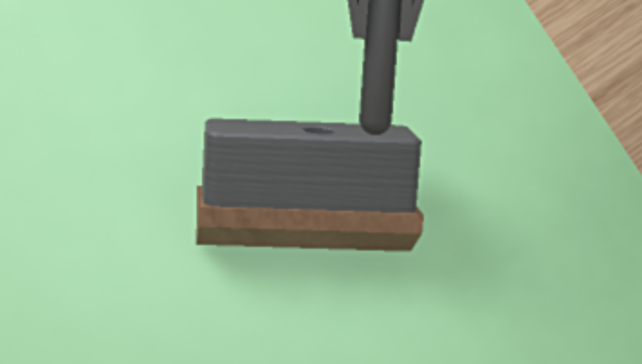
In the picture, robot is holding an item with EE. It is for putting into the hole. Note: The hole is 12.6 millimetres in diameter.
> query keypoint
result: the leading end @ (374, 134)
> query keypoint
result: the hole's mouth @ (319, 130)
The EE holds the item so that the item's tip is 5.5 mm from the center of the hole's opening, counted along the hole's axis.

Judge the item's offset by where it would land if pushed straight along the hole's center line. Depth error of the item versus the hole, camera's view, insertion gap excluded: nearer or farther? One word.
nearer
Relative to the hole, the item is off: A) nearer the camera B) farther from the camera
A
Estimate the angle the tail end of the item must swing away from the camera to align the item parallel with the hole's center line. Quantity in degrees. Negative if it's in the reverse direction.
-3
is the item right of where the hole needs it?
yes
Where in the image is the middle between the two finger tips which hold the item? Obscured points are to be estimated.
(381, 38)
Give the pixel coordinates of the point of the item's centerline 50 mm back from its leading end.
(383, 1)
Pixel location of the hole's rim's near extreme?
(318, 133)
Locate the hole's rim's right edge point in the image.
(335, 131)
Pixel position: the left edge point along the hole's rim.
(303, 129)
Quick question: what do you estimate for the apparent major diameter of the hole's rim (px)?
32 px
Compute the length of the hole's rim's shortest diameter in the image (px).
7 px
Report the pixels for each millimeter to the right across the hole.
2.5
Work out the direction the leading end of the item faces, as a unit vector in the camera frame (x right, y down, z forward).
[-0.05, 0.99, 0.12]
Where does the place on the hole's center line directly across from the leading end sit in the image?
(320, 116)
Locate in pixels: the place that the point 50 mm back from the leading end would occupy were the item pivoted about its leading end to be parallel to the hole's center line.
(384, 2)
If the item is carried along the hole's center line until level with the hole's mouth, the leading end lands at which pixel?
(373, 149)
